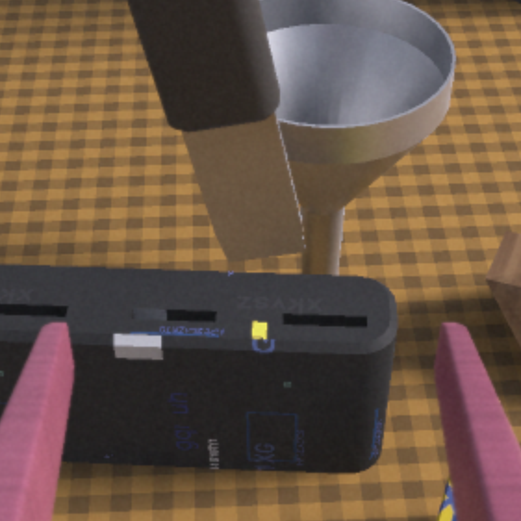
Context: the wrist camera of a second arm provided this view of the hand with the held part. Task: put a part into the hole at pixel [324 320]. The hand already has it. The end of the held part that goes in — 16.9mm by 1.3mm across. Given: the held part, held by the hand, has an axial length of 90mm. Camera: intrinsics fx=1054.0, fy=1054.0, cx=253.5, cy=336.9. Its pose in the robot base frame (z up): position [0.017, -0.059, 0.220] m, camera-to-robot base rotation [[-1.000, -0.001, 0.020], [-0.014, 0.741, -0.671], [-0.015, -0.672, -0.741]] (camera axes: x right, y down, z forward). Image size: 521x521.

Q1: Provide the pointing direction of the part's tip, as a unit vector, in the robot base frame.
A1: [-0.20, 0.00, -0.98]

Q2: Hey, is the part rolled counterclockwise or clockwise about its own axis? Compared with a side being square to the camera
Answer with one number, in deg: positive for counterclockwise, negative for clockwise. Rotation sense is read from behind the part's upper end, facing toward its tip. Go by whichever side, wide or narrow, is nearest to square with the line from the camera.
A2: -12

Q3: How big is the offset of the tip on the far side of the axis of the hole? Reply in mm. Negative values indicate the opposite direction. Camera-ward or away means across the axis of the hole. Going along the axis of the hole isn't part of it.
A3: -10.5

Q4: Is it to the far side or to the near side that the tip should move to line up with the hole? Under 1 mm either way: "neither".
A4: Far side

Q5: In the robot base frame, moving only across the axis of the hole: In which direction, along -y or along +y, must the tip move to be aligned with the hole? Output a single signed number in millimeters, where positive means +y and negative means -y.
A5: -10.2

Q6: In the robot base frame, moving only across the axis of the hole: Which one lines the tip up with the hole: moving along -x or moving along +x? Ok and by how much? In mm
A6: -x, 12.8 mm

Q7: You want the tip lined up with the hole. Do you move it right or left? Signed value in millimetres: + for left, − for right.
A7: -12.5

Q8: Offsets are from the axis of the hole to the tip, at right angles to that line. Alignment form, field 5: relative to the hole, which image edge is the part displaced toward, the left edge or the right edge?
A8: Left edge

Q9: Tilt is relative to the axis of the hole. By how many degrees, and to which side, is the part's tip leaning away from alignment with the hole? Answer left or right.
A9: 11 degrees, right

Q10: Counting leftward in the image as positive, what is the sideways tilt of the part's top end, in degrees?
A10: 11°

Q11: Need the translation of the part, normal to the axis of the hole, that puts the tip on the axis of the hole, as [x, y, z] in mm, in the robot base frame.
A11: [-12.8, -10.2, 0.0]

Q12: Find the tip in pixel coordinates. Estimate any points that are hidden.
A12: (266, 256)

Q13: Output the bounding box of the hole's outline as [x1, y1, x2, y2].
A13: [281, 313, 367, 327]

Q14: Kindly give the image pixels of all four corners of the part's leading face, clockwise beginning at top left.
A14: (228, 260), (304, 250), (304, 252), (228, 262)

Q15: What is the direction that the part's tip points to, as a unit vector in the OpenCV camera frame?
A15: [0.21, 0.66, 0.72]

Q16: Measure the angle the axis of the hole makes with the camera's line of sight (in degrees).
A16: 43 deg

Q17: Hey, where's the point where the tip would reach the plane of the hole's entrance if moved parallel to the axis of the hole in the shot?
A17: (267, 354)
